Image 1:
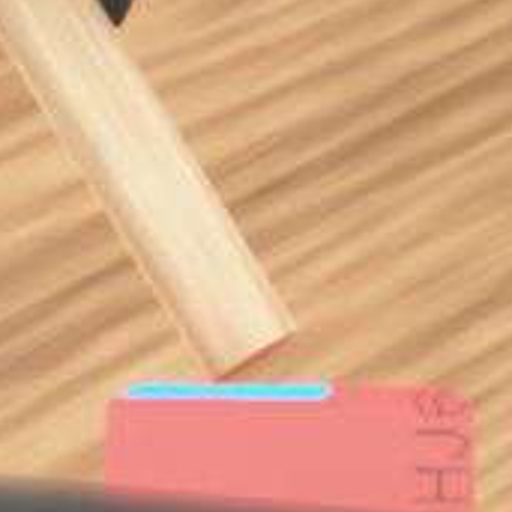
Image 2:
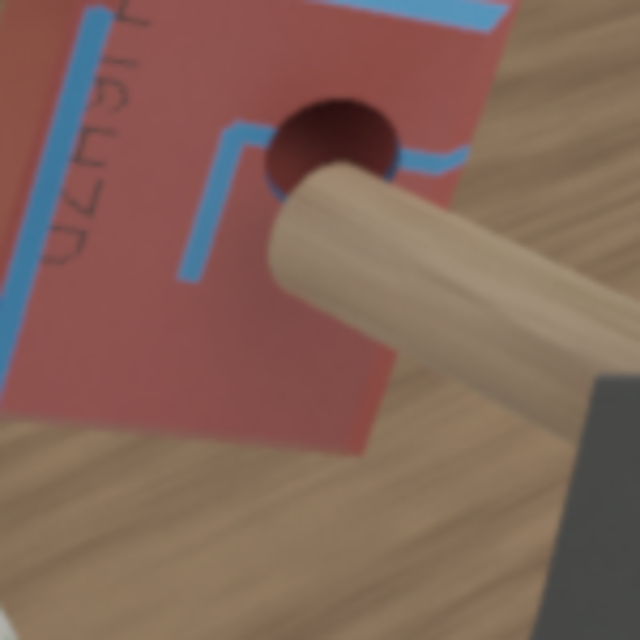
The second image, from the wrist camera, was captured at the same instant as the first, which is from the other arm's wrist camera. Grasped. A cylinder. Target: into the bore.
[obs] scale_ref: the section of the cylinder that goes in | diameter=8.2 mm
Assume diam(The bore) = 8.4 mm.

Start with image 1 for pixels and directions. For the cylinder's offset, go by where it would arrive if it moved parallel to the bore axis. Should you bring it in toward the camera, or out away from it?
In toward the camera
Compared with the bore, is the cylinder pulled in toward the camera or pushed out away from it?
Pushed out
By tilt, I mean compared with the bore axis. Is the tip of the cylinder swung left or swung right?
It's swung right.
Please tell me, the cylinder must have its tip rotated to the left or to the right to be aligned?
To the left.
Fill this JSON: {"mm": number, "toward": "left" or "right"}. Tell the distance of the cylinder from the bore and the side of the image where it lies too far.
{"mm": 0.9, "toward": "right"}
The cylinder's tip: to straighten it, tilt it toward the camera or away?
Toward, by 11°.
